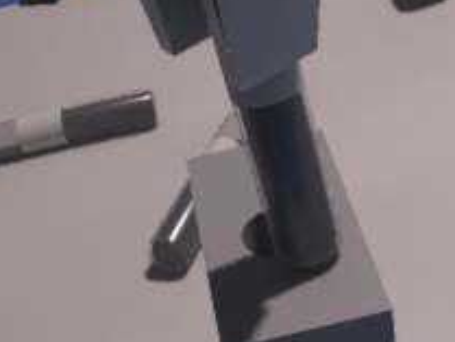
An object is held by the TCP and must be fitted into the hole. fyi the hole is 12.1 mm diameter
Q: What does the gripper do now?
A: Swing the object's top 5° right and 7° to the near side, pivoting on its leading end. Shift the object 4.0 mm left and 6.5 mm to the far side. Then slide it straight in.

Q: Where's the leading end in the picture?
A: (310, 249)

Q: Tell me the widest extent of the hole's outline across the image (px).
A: 78 px

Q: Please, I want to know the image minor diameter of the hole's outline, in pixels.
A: 49 px

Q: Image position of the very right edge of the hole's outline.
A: (318, 224)

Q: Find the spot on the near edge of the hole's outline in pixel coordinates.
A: (284, 256)

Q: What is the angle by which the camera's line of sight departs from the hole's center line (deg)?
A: 51°

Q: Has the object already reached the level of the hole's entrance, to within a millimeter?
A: Yes

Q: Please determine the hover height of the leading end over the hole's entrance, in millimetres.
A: 0.8 mm

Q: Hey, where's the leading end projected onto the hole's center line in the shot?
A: (279, 227)

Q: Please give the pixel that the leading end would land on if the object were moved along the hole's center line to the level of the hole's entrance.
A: (311, 253)
